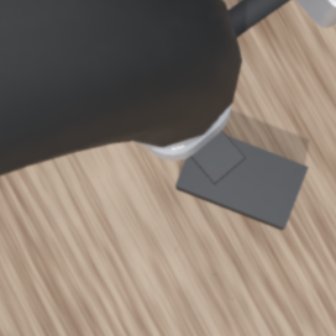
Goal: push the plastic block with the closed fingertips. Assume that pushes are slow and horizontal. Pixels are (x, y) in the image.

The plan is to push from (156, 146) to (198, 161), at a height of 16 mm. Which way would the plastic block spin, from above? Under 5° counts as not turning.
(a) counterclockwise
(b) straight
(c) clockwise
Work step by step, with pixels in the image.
In the image, it goes mostly right.
The center of mass is at (241, 178).
The push's line passes through the center of mass.
Pushing right, through the center of mass, slides it with almost no turn.
Answer: b
